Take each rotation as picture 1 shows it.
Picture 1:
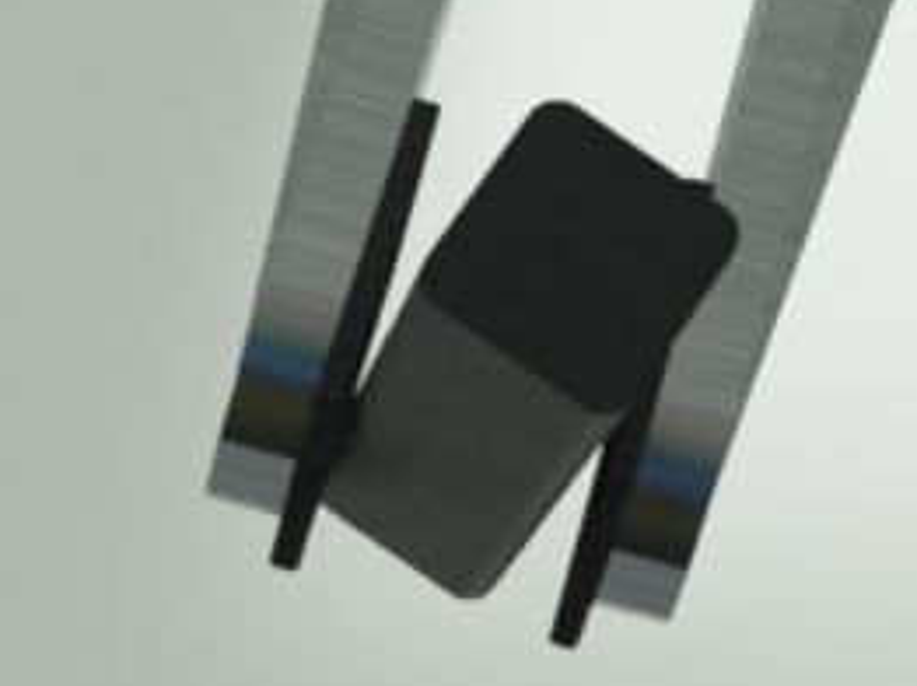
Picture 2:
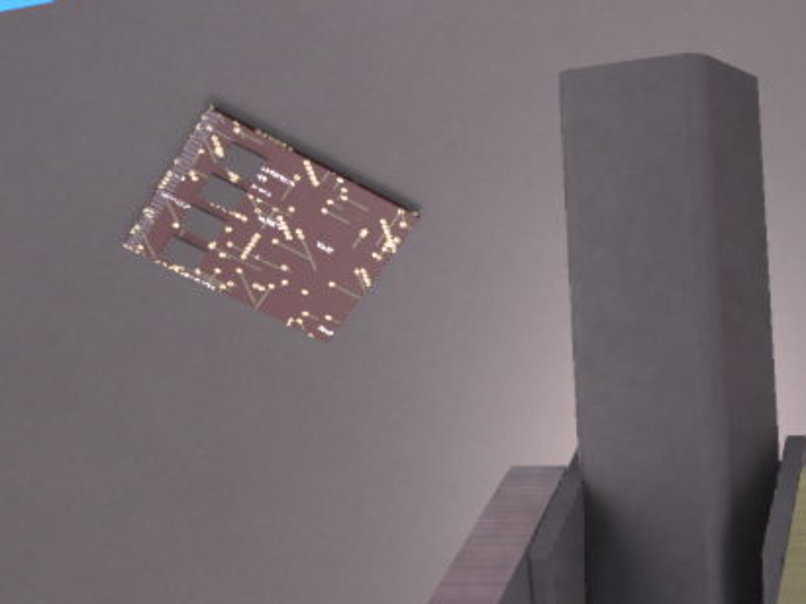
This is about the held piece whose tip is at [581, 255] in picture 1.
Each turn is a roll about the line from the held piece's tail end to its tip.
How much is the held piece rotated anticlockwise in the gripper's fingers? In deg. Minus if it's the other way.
-18
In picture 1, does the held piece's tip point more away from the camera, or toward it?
Toward
